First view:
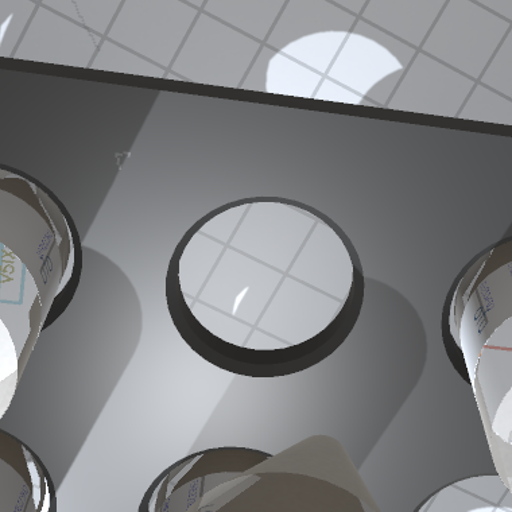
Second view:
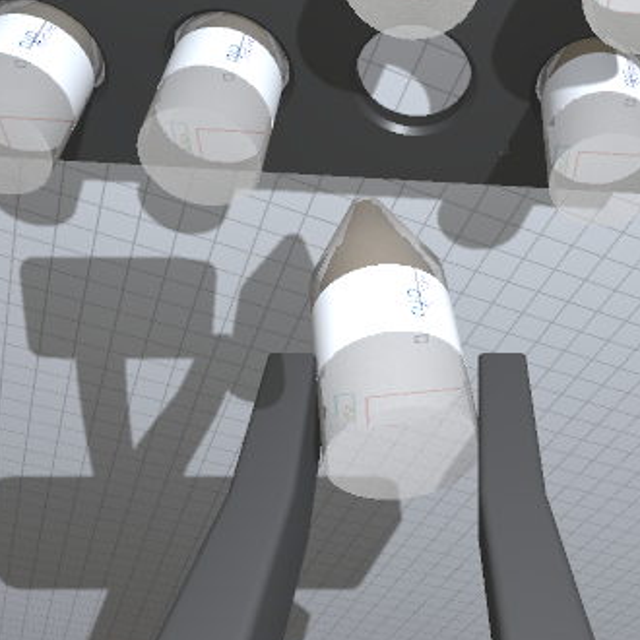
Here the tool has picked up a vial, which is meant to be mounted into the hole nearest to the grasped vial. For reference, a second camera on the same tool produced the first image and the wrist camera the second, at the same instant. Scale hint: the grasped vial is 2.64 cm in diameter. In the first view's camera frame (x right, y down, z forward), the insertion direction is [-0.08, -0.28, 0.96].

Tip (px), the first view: (321, 458)
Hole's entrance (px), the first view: (265, 288)
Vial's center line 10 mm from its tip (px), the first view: (308, 505)
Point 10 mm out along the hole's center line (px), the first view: (264, 317)
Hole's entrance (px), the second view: (413, 81)
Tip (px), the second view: (365, 207)
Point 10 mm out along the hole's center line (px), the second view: (411, 105)
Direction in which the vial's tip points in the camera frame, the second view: [-0.18, -0.74, 0.65]
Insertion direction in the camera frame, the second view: [0.00, -0.76, 0.65]
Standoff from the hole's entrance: 48 mm
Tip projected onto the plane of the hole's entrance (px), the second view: (381, 81)
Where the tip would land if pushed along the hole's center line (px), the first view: (314, 292)

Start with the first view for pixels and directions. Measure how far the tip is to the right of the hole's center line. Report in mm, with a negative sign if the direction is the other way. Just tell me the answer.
+8

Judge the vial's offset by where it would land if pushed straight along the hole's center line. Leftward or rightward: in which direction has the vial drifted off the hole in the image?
Rightward

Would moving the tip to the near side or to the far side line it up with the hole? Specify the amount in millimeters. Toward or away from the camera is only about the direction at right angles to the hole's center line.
Near side, 1 mm

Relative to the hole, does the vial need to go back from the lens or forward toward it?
Forward toward the lens, 1 mm.

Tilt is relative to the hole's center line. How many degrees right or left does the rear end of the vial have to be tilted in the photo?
10° right.

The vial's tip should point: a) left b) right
a

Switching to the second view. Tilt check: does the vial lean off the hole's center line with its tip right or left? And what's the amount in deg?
Left, 10 degrees
